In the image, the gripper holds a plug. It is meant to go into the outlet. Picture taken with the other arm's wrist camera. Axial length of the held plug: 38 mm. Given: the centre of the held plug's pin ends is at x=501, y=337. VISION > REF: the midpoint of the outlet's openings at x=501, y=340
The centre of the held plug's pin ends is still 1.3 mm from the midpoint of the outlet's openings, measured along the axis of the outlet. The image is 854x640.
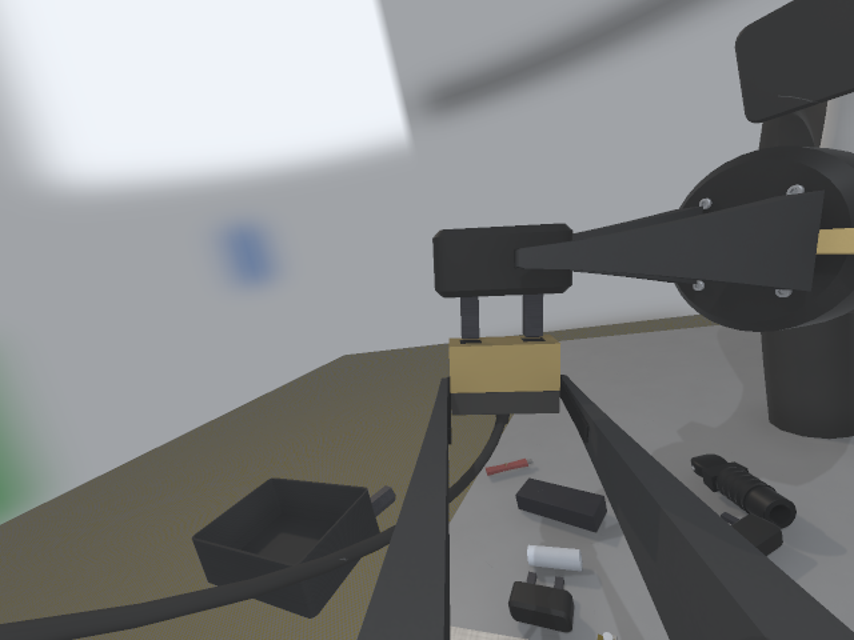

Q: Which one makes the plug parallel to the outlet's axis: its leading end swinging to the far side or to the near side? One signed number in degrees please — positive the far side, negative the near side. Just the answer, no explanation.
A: 0
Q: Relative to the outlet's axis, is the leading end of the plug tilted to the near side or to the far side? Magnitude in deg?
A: 0 degrees
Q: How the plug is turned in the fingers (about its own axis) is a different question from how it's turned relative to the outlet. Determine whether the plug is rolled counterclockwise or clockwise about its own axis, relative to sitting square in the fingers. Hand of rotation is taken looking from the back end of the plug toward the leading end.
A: Clockwise
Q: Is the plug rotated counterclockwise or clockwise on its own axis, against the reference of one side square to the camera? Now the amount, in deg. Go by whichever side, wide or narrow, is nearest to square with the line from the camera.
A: 7 degrees counterclockwise
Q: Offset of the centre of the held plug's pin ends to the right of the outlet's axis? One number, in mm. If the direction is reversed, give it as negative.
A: 0
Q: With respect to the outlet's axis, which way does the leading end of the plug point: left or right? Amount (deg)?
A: 0 degrees
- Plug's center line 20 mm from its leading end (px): x=500, y=281
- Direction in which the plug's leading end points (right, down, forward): [0.05, 0.98, 0.18]
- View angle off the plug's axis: 77 degrees
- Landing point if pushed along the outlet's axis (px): x=501, y=340
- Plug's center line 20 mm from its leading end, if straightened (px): x=500, y=281
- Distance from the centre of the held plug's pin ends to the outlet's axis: 0 mm
